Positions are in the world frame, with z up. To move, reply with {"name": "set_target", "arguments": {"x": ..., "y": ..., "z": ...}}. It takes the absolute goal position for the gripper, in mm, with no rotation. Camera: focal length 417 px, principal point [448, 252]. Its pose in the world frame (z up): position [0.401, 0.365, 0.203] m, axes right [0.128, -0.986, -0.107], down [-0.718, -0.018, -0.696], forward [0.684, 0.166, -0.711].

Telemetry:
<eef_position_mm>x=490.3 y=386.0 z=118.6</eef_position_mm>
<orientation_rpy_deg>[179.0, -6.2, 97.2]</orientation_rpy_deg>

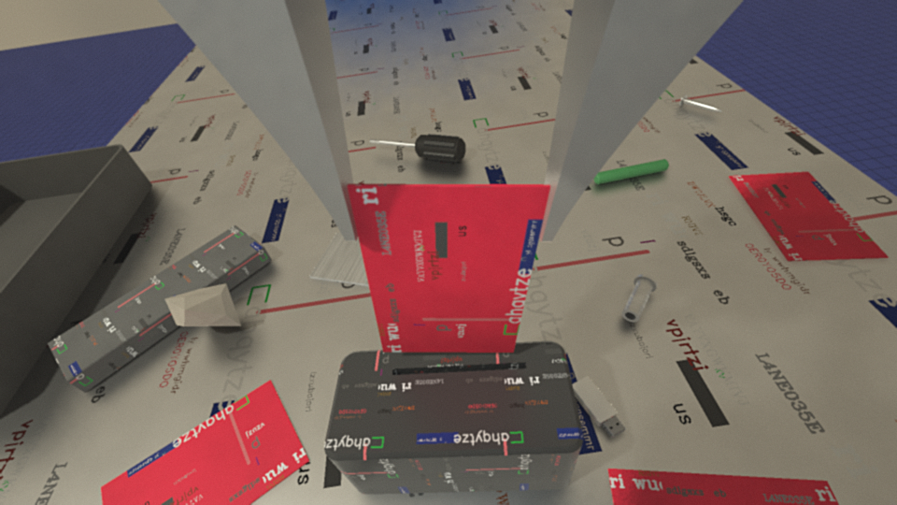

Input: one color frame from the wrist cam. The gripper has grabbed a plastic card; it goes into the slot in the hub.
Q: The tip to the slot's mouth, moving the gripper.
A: {"name": "set_target", "arguments": {"x": 486.1, "y": 381.8, "z": 112.6}}

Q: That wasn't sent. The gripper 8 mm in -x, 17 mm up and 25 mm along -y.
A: {"name": "set_target", "arguments": {"x": 482.3, "y": 361.0, "z": 135.6}}
